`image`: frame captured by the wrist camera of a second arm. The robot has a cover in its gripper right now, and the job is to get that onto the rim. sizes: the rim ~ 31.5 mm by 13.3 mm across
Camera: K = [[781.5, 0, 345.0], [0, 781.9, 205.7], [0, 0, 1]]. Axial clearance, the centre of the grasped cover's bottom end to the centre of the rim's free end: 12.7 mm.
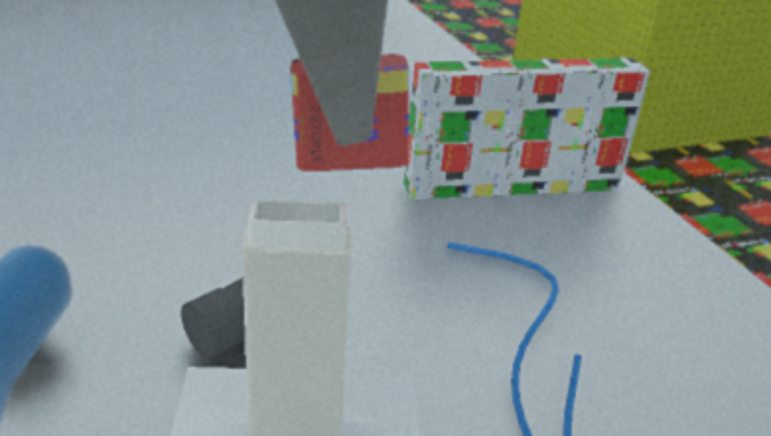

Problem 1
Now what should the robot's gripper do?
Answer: Swing the cover's tail end 4 degrees to the right and 4 degrees toward the viewer, pivoting on its leading end. Turn it 3 degrees clockwise, as seen from its tail end. Shift the cover 17.0 mm to the left and 14.1 mm toward the viewer. Then slide it straight on.
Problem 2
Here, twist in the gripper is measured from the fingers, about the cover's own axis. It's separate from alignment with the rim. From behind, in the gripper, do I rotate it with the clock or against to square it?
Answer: against
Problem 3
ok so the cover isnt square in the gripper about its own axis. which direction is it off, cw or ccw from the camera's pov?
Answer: cw
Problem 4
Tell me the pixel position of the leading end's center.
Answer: [351, 158]
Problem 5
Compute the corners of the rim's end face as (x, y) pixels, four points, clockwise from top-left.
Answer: [251, 199], [346, 202], [346, 224], [247, 221]
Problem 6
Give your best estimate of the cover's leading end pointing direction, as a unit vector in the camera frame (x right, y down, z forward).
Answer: [0.03, 0.89, 0.46]
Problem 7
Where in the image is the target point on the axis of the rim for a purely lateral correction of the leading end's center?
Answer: [298, 177]
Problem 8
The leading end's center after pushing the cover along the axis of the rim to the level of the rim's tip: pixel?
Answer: [350, 191]
